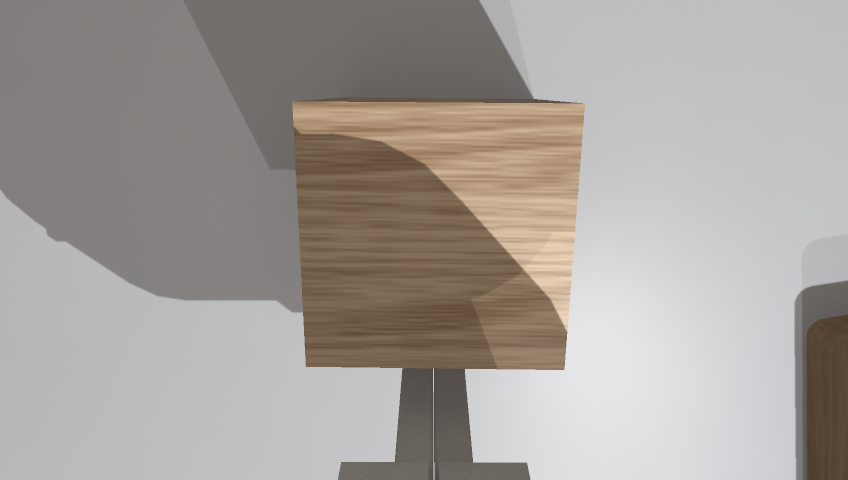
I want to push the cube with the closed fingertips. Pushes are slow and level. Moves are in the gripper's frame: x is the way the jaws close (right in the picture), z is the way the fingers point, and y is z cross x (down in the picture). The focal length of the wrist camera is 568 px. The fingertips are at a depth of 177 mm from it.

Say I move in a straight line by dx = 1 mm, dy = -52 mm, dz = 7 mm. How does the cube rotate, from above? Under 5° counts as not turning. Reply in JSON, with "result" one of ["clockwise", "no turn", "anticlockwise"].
{"result": "no turn"}

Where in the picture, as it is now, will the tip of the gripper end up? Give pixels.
(435, 197)

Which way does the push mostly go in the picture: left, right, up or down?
up

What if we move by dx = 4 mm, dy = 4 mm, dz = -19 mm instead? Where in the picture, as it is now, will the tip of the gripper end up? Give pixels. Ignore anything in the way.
(446, 412)

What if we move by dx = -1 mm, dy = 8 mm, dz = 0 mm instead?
(429, 382)

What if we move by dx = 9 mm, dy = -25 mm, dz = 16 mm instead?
(461, 267)
